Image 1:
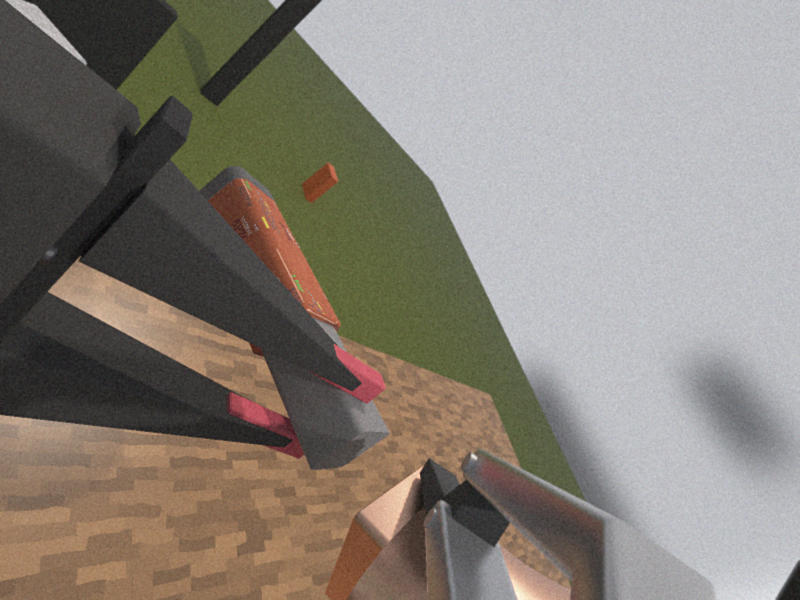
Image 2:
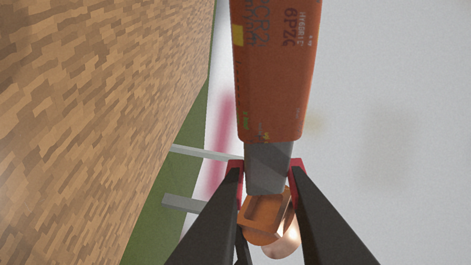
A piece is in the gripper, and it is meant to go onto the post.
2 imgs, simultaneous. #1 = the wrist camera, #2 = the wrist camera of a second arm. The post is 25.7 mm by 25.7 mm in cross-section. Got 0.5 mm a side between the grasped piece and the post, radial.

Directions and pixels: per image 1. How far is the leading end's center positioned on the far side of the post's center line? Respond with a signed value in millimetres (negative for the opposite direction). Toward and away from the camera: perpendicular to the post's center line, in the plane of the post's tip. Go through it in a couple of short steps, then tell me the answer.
Image 1: leading end at (378, 525), post at (352, 450)
Image 2: leading end at (263, 206), post at (263, 178)
Let g be the gap along the axis, d the offset away from image 1's camera, and s the offset to the right in image 1
s ≈ -2.9 mm
In image 1 it looks 25.3 mm out along the axis: 0.97 g + 0.23 d = 25.3
In image 2 it looks 21.6 mm out along the axis: 0.56 g - 0.68 d - 0.47 s = 21.6
Solving: g = 27.7 mm, d = -6.9 mm
So: -6.9

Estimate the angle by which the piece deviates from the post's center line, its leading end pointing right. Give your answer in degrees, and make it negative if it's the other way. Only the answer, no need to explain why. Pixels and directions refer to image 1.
-19

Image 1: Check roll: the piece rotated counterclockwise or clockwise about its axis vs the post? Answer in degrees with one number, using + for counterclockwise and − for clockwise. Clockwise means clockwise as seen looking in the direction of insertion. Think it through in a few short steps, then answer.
Across its leading end, its midline runs from (337, 557) to (411, 499)
Matched to the post, that would run from (350, 533) to (399, 519)
So it's rolled about 29° counterclockwise
So: 29

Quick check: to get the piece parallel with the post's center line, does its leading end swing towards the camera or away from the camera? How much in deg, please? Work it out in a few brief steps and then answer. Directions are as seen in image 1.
If it were straight, the piece would be seen about 86° from end-on
It's seen about 74° from end-on
Its rear end leans 86 - 74 = 12° towards the camera, so its leading end points away from the camera
So: towards, 12°

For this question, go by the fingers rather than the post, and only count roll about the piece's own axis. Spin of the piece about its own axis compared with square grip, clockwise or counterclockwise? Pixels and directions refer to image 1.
counterclockwise
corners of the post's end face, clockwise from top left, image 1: (307, 470), (363, 430), (392, 432), (342, 467)
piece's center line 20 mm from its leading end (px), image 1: (423, 572)
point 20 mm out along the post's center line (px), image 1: (376, 501)
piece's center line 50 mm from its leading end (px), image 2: (280, 228)
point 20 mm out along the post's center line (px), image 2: (262, 193)
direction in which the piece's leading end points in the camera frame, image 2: [-0.42, -0.67, -0.62]
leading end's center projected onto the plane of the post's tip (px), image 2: (265, 187)
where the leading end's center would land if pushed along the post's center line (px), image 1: (343, 450)

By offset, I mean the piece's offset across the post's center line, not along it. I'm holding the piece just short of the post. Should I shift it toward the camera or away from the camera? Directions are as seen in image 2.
I should shift it away from the camera.

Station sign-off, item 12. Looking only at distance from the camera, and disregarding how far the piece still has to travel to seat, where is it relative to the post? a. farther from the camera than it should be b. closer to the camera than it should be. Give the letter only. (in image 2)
b

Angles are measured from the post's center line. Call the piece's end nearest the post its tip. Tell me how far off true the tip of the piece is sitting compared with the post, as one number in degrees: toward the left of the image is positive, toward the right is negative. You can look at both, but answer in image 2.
22°

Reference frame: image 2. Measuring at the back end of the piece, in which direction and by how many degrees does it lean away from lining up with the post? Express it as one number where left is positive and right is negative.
-22°
